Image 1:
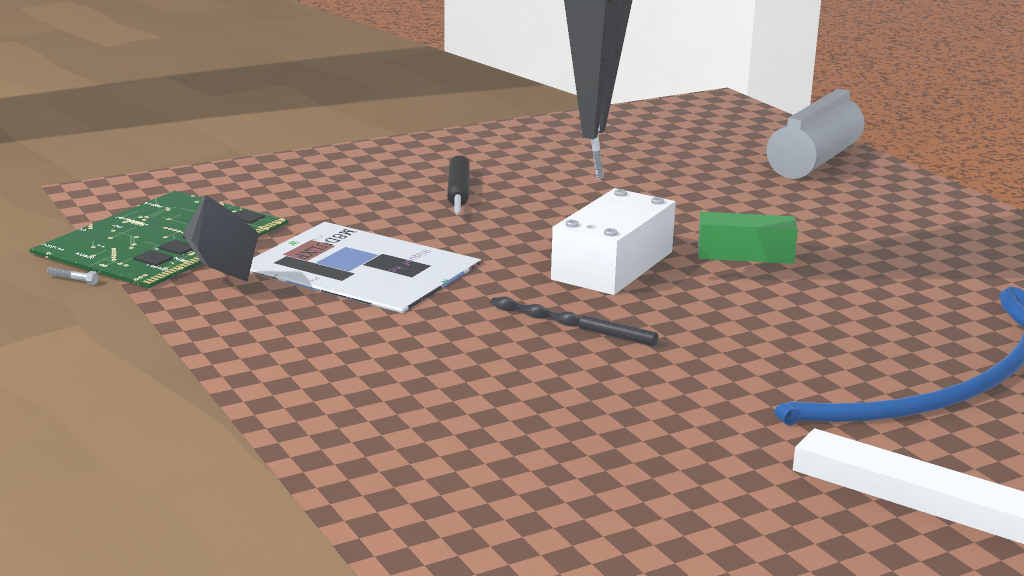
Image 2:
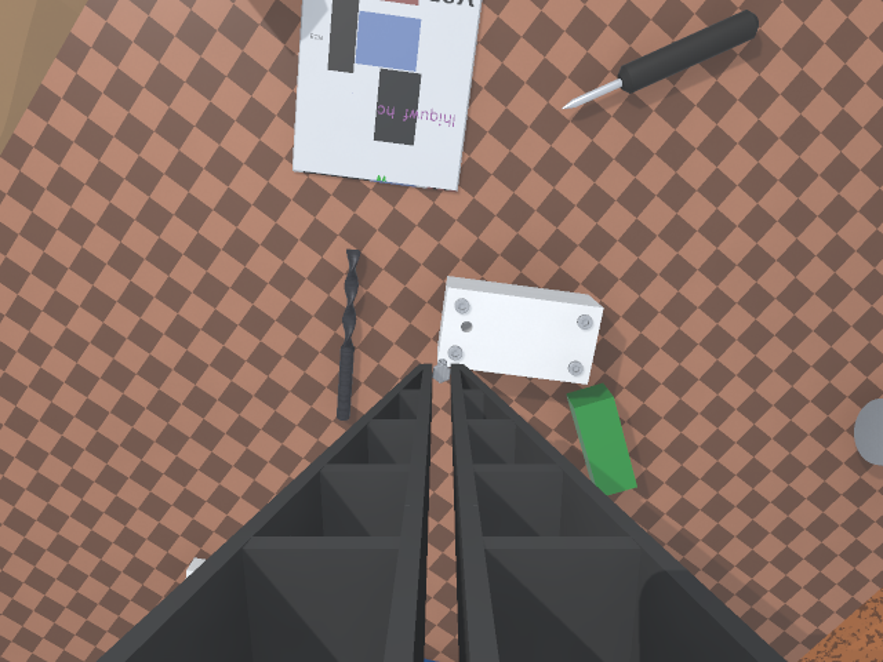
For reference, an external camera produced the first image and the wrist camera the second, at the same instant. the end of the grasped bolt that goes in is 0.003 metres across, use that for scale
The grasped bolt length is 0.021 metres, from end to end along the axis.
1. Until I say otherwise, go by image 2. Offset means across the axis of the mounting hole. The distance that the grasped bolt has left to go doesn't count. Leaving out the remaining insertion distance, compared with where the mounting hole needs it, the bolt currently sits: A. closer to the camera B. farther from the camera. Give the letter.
B
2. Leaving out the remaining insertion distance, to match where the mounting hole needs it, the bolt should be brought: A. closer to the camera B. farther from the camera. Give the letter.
A
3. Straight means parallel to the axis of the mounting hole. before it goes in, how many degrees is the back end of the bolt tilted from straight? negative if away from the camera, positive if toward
+10.1°
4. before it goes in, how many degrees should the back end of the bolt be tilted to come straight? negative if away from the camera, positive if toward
-10.1°
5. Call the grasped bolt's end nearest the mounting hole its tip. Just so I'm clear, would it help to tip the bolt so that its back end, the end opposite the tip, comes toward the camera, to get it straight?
No
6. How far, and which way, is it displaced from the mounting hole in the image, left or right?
8.7 mm left
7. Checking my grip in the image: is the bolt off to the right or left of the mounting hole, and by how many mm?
Left, 8.7 mm
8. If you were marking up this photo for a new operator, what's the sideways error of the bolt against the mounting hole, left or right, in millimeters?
Left, 8.7 mm
